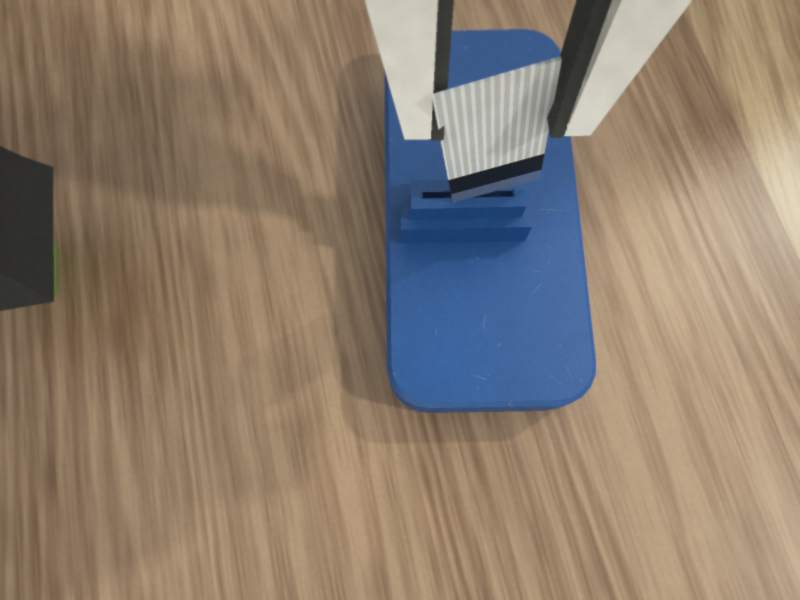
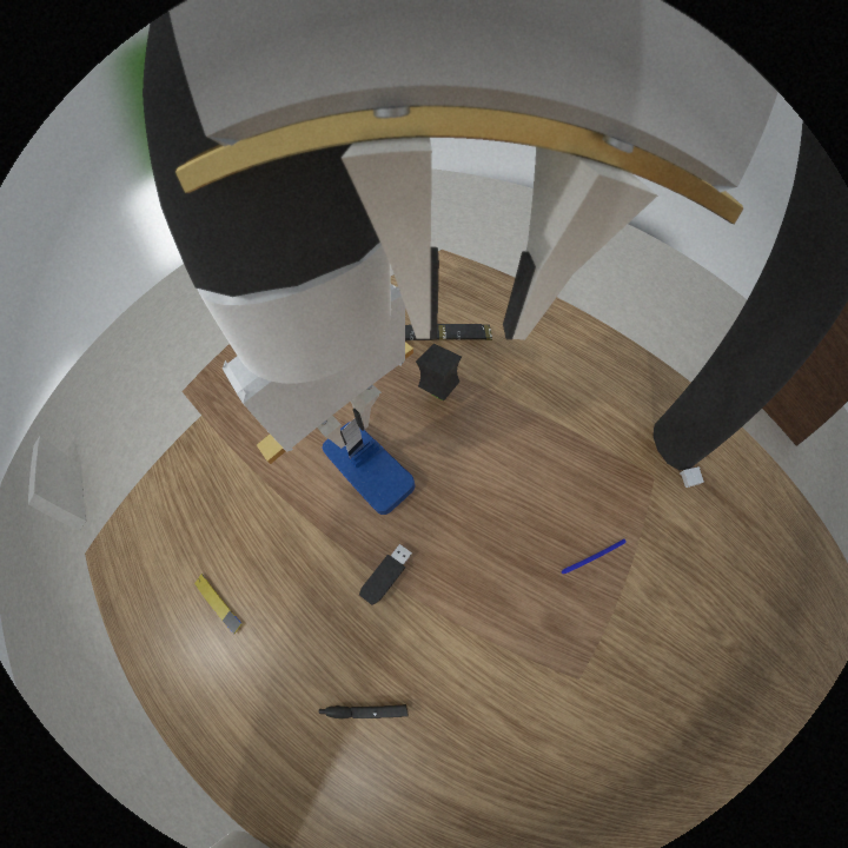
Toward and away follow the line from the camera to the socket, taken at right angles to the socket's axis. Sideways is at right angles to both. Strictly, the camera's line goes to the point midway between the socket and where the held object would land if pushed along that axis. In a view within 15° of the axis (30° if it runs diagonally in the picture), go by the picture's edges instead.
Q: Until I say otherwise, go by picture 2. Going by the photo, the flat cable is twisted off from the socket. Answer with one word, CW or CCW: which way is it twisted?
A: CCW
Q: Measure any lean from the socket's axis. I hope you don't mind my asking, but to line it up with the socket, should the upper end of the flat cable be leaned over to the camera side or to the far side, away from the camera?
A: Camera side
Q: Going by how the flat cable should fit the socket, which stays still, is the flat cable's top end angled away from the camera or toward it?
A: The top end is angled 6 degrees away from the camera.
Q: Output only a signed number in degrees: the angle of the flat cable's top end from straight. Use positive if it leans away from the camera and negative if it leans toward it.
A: 6
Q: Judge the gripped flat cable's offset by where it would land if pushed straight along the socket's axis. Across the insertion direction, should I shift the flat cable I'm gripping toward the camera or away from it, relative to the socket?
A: I should shift it away from the camera.
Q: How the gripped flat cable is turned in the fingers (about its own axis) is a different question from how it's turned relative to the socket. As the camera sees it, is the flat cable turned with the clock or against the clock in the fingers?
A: against
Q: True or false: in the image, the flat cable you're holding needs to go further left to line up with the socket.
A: False
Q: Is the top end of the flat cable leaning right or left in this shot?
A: Right.
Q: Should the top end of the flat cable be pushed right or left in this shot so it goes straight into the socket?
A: Left.
